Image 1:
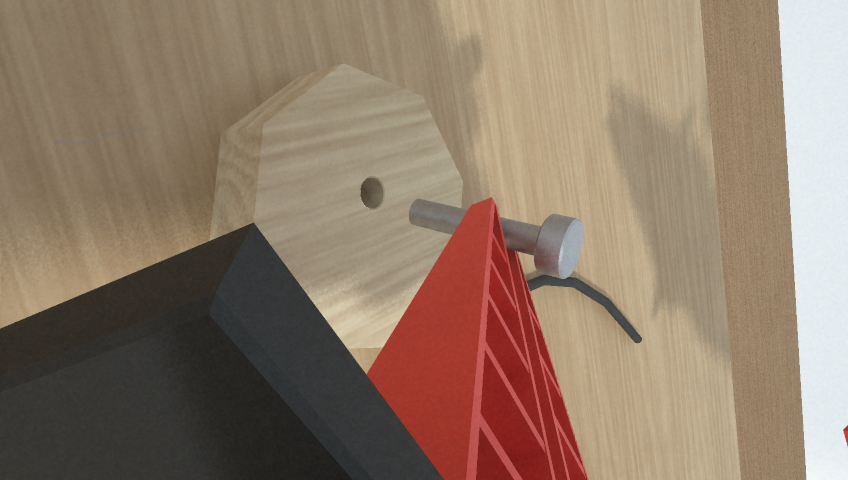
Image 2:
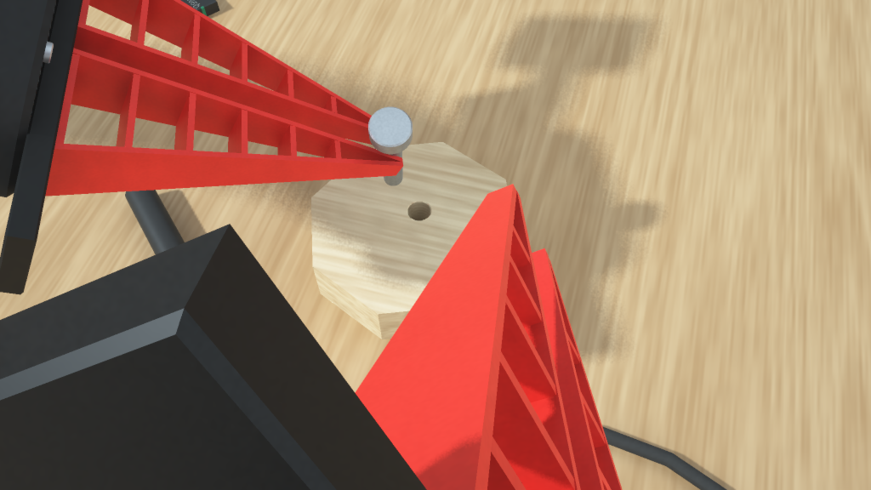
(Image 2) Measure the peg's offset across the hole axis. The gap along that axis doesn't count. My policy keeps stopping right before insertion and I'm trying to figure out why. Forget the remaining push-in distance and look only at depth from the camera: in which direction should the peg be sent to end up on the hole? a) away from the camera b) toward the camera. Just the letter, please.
a
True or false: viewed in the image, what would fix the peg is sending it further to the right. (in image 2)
True
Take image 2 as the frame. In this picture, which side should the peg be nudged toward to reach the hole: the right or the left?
It should be nudged toward the right.
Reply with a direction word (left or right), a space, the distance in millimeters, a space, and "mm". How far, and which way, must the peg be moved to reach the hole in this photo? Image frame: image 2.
right 8.9 mm
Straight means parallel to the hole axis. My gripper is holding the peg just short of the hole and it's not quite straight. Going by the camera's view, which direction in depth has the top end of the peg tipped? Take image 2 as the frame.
Toward the camera
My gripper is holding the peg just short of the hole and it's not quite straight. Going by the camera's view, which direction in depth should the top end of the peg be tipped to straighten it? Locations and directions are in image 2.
Away from the camera
